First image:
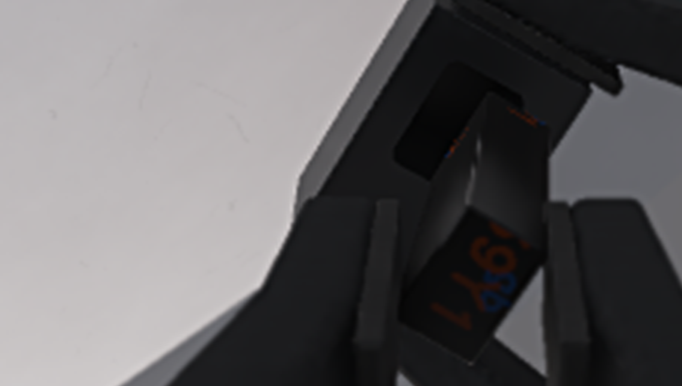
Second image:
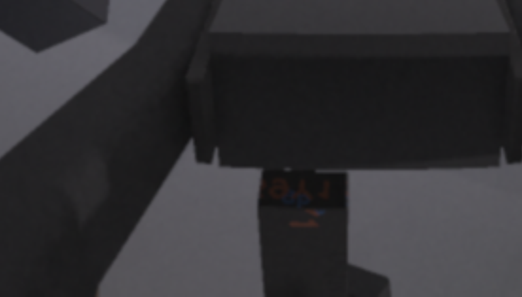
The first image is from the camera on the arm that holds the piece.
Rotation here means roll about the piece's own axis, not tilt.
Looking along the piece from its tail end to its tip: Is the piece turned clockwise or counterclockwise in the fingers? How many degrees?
Clockwise, 32°
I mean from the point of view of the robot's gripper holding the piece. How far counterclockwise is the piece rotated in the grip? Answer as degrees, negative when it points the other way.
-32
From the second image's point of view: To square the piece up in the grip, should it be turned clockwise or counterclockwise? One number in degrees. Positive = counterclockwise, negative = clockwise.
-32
